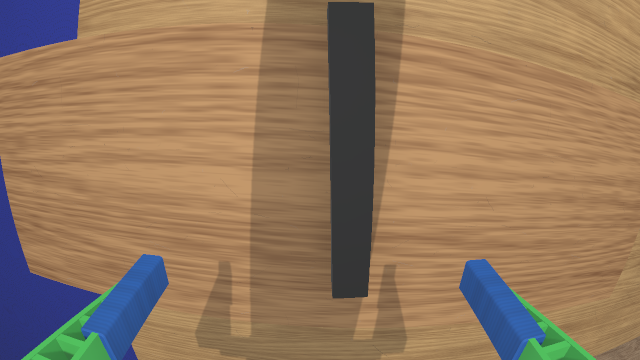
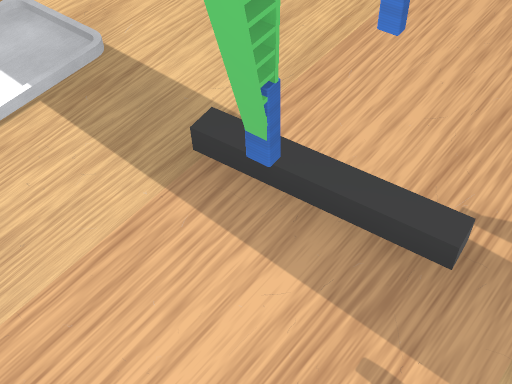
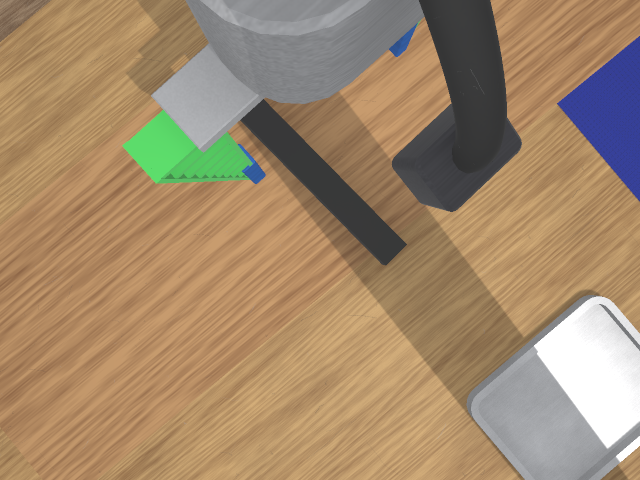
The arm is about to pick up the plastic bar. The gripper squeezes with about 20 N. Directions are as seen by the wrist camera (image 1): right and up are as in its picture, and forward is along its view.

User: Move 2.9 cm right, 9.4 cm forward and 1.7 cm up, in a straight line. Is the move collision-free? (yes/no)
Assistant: yes

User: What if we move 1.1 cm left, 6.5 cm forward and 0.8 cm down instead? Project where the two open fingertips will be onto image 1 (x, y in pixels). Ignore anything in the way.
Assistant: (201, 252) and (393, 257)

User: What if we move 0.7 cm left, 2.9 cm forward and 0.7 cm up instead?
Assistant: (180, 238) and (422, 243)

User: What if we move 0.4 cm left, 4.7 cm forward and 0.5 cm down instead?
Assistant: (201, 254) and (414, 258)

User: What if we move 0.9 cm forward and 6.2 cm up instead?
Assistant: (175, 104) and (453, 109)
